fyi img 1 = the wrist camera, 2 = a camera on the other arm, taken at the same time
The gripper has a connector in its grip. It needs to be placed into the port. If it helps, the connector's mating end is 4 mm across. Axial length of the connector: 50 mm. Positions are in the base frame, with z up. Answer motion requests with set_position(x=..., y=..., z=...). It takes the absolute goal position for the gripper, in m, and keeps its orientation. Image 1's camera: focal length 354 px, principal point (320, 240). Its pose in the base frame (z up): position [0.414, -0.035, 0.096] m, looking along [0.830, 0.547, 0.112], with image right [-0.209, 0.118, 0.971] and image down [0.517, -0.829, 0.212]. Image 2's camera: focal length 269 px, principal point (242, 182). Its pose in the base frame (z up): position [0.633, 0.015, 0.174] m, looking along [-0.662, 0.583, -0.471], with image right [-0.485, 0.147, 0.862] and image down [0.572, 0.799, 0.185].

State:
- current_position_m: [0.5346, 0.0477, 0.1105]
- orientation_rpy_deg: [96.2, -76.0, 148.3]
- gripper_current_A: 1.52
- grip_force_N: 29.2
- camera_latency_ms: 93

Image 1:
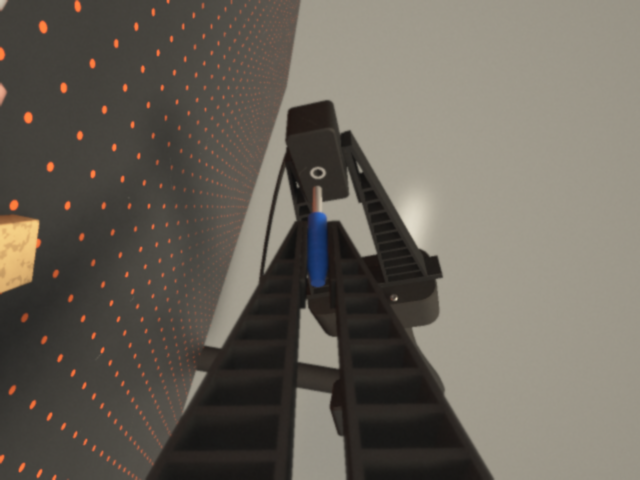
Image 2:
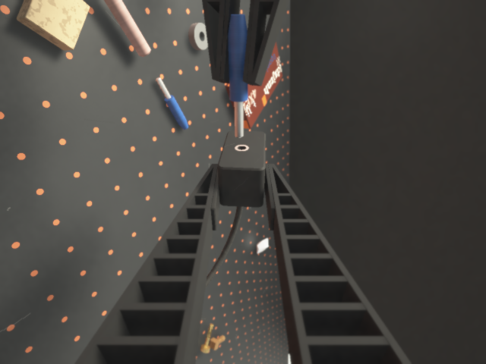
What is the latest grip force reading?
29.2 N
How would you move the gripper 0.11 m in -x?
set_position(x=0.4246, y=0.0477, z=0.1105)
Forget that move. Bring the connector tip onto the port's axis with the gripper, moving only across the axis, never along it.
set_position(x=0.5318, y=0.0480, z=0.1103)
